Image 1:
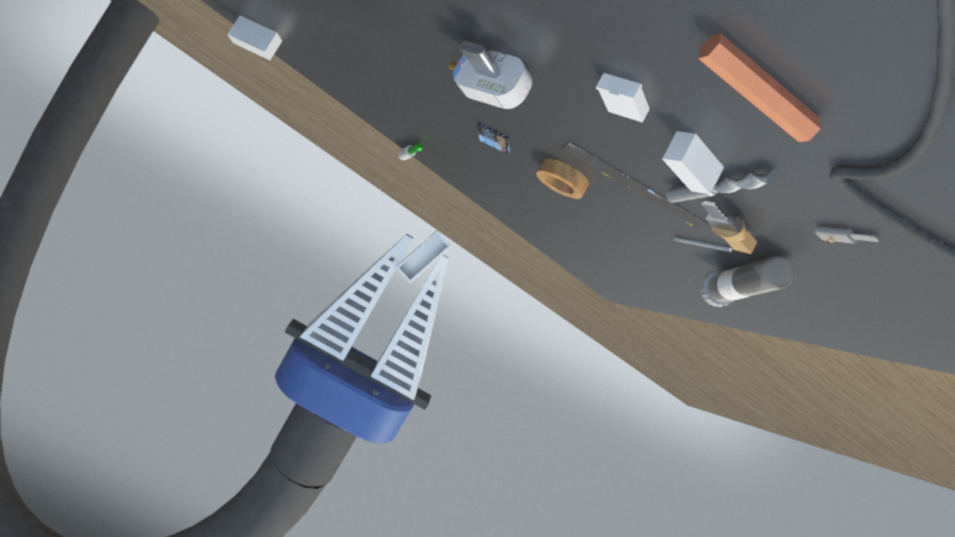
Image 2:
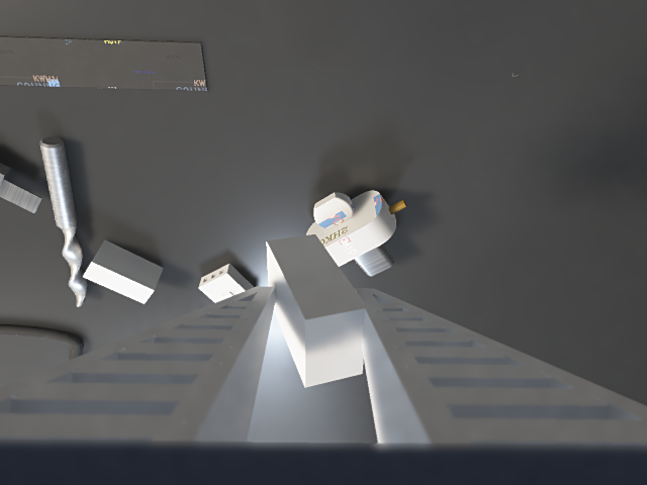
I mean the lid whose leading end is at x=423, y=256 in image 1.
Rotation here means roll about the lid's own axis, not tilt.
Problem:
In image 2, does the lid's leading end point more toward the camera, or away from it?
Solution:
Away
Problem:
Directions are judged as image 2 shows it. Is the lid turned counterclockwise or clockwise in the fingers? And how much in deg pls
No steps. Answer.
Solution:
Counterclockwise, 18.7°
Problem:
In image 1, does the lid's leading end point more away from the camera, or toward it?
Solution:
Toward
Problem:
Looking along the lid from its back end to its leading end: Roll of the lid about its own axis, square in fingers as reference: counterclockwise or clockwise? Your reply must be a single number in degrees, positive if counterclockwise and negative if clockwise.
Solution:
18.7
